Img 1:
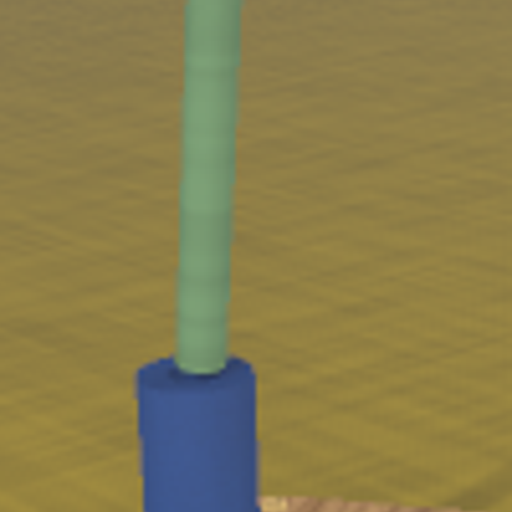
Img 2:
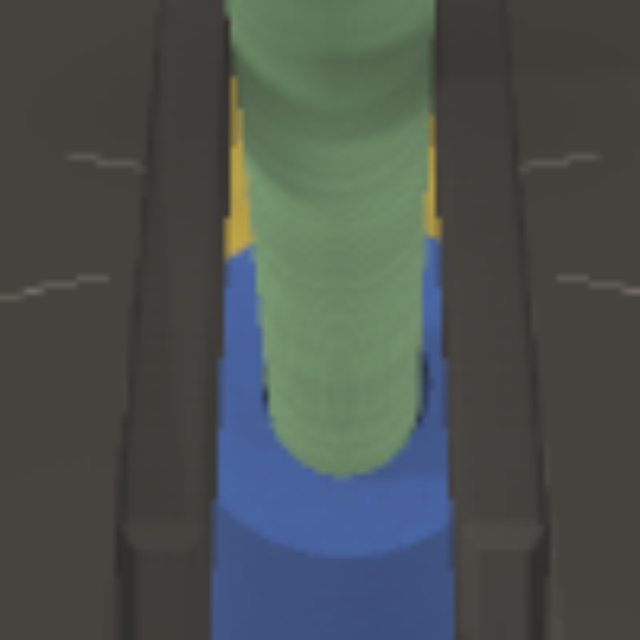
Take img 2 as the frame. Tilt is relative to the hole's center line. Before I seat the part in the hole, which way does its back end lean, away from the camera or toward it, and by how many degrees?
Toward the camera, by 6.5 degrees.
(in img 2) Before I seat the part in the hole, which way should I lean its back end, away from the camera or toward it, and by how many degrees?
Away from the camera, by 6.5 degrees.
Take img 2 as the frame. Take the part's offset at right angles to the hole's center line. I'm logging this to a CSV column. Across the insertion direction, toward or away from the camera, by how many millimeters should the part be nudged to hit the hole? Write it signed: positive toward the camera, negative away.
-1
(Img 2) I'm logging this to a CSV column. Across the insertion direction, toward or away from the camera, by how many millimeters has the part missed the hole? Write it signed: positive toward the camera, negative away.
1
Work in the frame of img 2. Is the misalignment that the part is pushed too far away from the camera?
No
